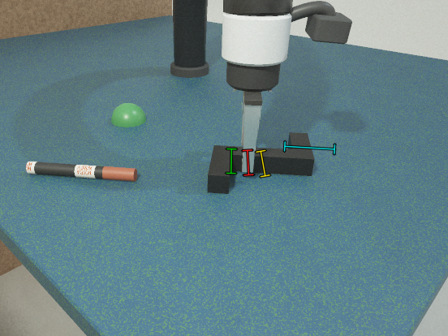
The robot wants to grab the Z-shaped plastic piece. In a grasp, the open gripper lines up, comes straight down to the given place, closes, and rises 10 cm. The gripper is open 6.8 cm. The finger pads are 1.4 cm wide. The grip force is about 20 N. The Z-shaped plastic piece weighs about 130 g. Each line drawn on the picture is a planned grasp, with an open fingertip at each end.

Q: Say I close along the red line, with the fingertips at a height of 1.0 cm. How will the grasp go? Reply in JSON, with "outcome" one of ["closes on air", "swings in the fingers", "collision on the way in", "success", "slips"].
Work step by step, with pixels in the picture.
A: Open fingertips: [248, 174] and [247, 150]
Way in: clear.
The fingers overlap it by 1.4 cm from their tips.
Width at the pads: 2.4 cm
Once gripped, the pads press on it head-on.
Weight: about 130 g
Center of mass: [261, 160], 1.8 cm horizontally from the middle of where it's gripped
The pads can hold that.
Answer: {"outcome": "success"}
